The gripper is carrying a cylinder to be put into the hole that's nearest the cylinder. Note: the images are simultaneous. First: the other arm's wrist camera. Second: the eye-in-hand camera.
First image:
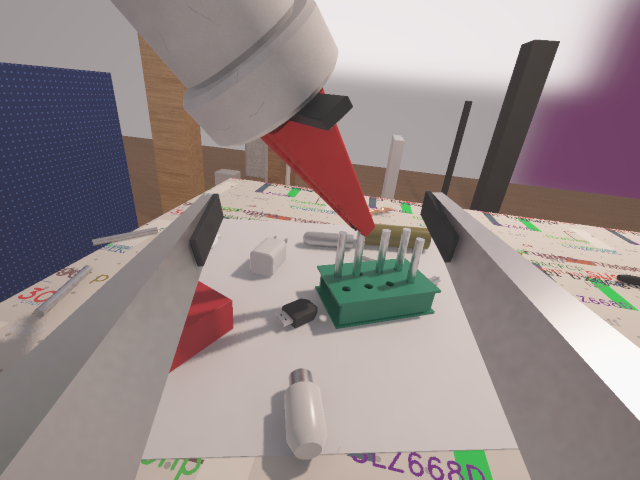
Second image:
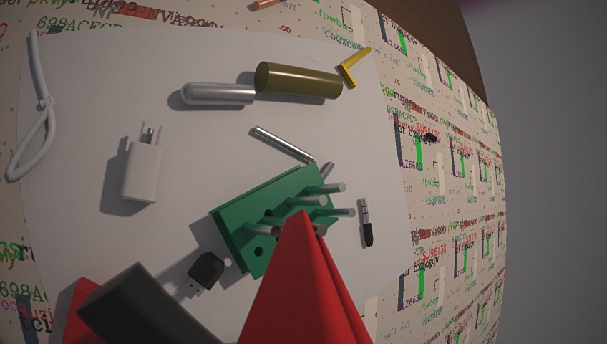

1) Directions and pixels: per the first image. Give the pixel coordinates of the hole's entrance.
(358, 273)

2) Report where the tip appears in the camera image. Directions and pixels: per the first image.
(356, 273)

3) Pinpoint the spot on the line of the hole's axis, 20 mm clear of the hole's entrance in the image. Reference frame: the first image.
(361, 253)

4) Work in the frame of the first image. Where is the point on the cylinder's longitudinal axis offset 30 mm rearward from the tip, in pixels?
(359, 244)

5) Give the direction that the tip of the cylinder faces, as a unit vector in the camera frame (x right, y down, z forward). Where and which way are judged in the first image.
[-0.05, 0.88, 0.47]

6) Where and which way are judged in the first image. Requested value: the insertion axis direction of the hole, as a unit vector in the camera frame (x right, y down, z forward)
[-0.09, 0.90, 0.43]

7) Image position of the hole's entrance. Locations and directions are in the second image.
(268, 214)

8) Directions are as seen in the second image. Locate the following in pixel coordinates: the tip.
(267, 220)

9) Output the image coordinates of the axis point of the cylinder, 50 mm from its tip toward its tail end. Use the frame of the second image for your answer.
(307, 227)

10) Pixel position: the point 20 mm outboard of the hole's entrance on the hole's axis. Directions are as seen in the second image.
(282, 214)

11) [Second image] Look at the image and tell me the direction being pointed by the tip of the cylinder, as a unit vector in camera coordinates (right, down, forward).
[-0.57, 0.07, 0.82]

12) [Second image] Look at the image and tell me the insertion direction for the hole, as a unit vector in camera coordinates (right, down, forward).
[-0.59, 0.12, 0.80]

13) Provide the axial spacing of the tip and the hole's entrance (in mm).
2.0 mm

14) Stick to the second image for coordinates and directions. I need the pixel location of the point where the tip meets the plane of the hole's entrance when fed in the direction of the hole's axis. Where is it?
(266, 220)

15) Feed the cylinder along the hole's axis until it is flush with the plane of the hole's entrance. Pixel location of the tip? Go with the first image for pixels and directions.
(355, 275)

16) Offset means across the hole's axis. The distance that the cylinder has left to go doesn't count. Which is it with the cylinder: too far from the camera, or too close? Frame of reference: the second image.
Too close to the camera, 2.0 mm.

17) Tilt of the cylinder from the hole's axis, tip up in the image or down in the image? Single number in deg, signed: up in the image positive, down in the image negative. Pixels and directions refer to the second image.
+3

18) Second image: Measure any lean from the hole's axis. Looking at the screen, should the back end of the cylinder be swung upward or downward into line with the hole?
upward
